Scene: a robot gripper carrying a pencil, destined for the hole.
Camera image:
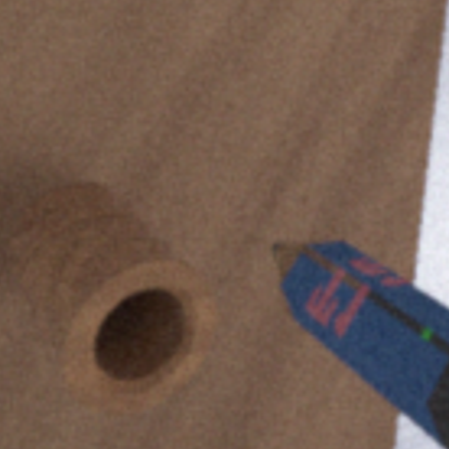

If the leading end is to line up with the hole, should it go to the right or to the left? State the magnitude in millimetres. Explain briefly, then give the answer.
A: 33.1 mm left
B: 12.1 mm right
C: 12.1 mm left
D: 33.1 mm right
Leading end at [275, 246], hole at [143, 337]
Gap along the axis ≈ 5.6 mm
Pushed straight in, it lands at [258, 234]
Its miss has a component of 114.3 px to the right
Scale that way ≈ 9.48 px/mm
Offset = 114.3 / 9.48 = 12.1 mm
=> C

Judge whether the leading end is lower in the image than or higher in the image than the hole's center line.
Higher

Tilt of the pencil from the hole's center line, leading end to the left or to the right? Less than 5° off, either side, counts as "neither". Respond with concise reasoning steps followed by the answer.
Leading end at [275, 246]
30 mm back along its center line: [400, 339]
If it were straight, that would be at [400, 339]
The difference has a component of 0.0 px to the left
At about 10.81 px/mm, that's 0.0 / 10.81 = 0.0 mm
Its tail end leans asin(0.0 / 30) = 0° that way
=> neither

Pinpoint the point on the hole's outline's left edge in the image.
[95, 349]

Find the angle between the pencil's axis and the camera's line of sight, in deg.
27
